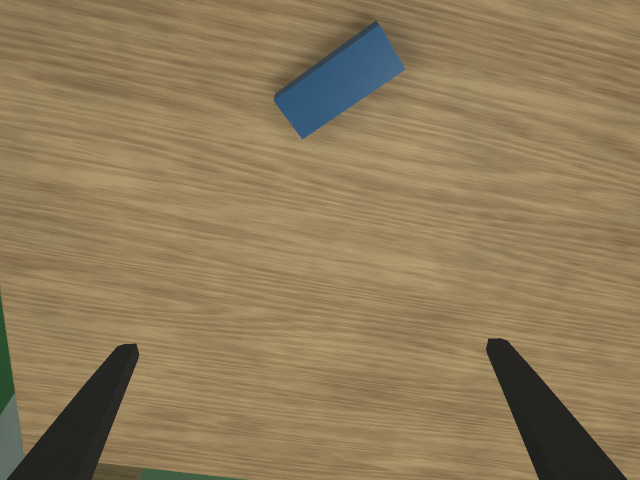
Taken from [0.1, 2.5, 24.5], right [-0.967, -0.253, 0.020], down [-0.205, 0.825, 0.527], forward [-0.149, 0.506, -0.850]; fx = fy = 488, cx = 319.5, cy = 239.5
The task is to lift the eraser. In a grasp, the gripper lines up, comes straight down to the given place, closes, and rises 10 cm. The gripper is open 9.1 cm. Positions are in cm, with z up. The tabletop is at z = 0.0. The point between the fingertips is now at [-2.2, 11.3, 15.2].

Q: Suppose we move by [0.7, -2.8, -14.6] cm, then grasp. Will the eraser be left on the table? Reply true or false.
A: false

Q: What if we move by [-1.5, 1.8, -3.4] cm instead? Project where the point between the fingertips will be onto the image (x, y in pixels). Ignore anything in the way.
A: [341, 321]

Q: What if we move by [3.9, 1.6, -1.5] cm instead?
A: [171, 326]

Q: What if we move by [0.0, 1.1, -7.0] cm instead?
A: [305, 239]

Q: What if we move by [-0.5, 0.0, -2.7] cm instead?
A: [327, 286]
